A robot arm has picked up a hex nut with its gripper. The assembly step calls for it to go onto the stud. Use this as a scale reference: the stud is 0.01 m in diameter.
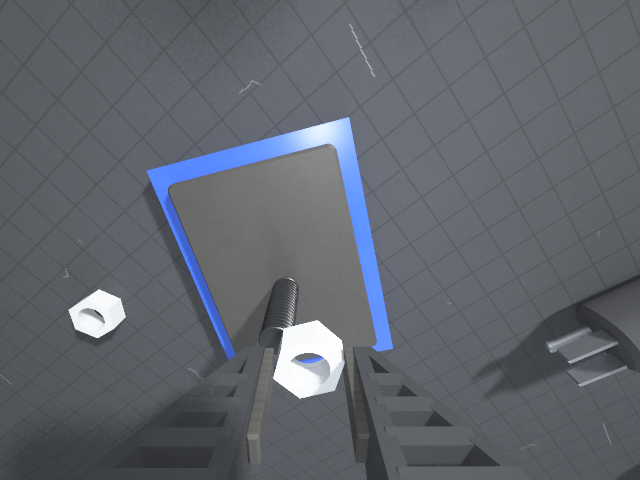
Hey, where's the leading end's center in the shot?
(308, 347)
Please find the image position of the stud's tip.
(275, 341)
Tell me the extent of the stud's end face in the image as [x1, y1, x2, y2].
[258, 327, 292, 355]
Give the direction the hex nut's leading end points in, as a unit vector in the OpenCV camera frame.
[-0.01, -0.34, 0.94]
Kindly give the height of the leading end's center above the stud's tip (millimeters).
1.7
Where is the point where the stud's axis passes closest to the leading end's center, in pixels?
(274, 345)
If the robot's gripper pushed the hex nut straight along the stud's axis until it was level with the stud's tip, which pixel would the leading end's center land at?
(309, 343)
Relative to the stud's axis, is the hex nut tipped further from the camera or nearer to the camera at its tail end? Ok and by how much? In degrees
1.3 degrees nearer
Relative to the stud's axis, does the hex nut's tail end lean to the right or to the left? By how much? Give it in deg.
1.5 degrees right
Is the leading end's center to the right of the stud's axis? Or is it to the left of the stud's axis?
Right
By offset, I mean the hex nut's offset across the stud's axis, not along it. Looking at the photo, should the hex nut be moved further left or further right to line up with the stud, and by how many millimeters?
Further left, 9.4 mm
